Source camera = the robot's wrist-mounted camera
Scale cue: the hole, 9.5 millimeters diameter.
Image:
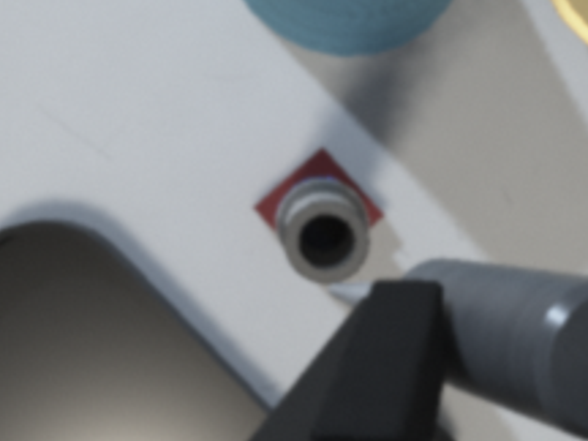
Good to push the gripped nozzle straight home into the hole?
Not yet. Tilt the gripped nozzle's rear end 13.5° to the left, pivoting on its leading end. Shift the gripped nozzle 0.6 mm to the left and 5.4 mm toward the top of the picture. Then guide it straight in.
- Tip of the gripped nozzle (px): (334, 290)
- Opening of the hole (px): (326, 242)
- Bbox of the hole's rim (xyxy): [297, 213, 355, 270]
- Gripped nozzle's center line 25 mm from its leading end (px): (385, 303)
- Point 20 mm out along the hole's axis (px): (329, 250)
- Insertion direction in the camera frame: [-0.21, -0.08, 0.98]
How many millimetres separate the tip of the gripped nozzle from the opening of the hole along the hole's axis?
Unclear from nearly end-on: probably 14 to 35 mm. A side view would settle it.
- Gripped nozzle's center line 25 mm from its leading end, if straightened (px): (338, 310)
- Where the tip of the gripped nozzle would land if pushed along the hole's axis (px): (331, 274)
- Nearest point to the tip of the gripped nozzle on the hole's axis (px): (329, 253)
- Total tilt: 13.6°
